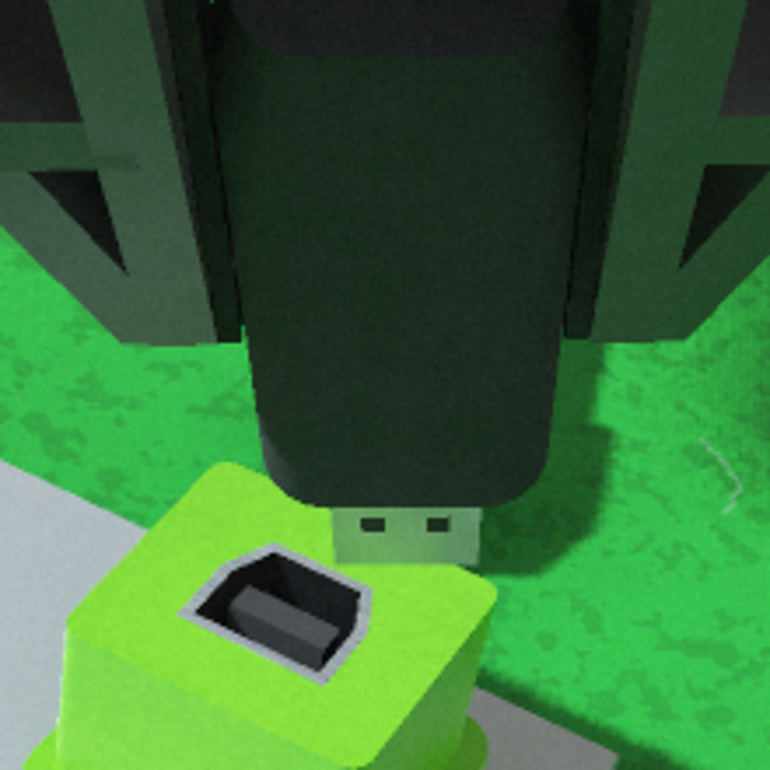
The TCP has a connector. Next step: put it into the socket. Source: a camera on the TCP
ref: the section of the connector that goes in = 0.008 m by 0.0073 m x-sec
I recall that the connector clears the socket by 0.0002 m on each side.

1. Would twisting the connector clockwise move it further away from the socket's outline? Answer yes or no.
No
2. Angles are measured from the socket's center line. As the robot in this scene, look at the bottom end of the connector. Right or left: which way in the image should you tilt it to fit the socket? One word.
left
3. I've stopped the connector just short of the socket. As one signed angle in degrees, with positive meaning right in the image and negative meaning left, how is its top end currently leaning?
-6°
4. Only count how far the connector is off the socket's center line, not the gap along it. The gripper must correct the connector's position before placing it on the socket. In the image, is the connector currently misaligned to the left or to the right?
To the right
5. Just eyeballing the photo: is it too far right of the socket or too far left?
It's too far right.
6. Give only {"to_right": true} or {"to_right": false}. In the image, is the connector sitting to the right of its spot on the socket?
{"to_right": true}
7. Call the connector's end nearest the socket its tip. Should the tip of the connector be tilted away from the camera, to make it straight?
No
